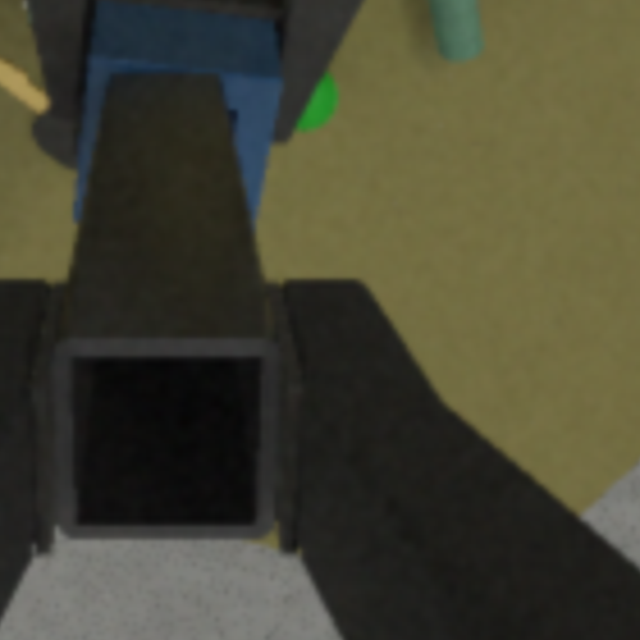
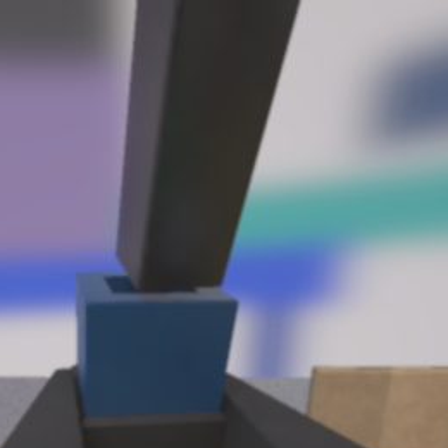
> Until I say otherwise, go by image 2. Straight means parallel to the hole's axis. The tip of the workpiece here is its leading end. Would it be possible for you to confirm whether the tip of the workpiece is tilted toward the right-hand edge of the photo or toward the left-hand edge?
It is tilted toward the left-hand edge.
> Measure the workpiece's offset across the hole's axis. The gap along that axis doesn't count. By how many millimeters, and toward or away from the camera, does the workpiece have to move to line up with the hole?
5 mm away from the camera.
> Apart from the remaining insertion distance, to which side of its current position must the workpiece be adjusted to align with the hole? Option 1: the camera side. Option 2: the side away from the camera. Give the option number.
2
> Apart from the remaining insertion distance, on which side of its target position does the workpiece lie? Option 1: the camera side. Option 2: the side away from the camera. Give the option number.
1
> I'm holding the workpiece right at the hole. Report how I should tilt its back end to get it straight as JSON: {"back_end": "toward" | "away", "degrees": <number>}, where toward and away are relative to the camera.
{"back_end": "away", "degrees": 13}
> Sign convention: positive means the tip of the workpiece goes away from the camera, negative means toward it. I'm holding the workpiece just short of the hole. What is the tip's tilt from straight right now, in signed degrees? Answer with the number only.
13
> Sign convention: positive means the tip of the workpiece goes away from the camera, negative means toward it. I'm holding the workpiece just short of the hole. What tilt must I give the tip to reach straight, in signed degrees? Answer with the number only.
-13
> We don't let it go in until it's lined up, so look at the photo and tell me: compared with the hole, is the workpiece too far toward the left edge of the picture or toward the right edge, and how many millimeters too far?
Toward the right edge, 3 mm
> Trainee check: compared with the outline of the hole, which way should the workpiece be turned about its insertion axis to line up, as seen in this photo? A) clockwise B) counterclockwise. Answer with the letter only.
A
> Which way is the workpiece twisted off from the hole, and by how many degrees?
Counterclockwise, 7°
